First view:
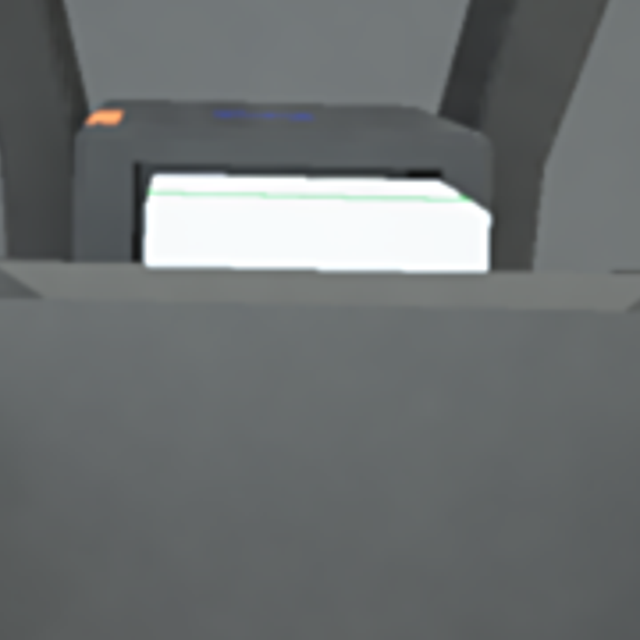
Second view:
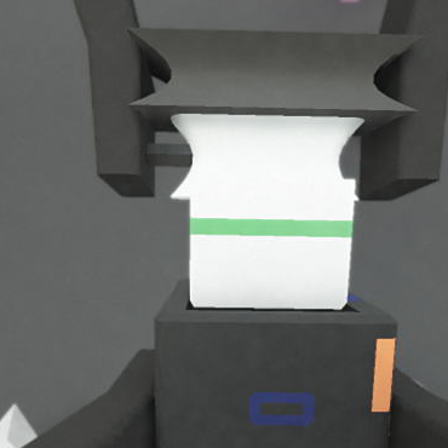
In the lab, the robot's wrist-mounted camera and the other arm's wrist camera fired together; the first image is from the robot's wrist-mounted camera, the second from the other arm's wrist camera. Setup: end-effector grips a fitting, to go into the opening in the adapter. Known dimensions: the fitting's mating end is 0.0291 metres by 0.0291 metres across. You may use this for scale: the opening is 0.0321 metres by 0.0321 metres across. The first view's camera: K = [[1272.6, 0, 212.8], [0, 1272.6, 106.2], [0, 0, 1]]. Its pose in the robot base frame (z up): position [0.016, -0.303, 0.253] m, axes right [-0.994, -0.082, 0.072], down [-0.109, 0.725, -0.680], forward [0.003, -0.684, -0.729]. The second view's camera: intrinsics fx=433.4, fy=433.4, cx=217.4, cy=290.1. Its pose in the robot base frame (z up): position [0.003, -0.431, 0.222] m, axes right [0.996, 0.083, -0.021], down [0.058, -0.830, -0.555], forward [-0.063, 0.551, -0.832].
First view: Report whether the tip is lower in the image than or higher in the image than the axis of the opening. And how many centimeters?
0.0 cm
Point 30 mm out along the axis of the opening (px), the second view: [267, 154]
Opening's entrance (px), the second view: [262, 296]
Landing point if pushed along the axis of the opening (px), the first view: [291, 314]
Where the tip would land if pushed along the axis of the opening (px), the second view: [259, 296]
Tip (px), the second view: [259, 295]
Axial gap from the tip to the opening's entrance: 0.0 cm

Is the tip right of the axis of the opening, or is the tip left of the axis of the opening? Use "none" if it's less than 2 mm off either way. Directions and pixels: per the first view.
none

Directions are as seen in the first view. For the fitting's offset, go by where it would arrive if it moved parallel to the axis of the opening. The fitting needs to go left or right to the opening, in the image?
Left
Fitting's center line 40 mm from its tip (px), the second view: [266, 102]
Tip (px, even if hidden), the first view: [291, 315]

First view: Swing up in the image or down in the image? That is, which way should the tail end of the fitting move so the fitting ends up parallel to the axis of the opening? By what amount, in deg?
Down, 0.3°

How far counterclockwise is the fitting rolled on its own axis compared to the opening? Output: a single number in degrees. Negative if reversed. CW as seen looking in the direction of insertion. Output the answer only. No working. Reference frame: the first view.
0.0

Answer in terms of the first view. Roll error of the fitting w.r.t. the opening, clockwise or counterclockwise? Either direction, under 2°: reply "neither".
neither
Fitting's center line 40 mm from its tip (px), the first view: [334, 442]
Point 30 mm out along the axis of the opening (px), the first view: [312, 407]
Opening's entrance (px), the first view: [284, 318]
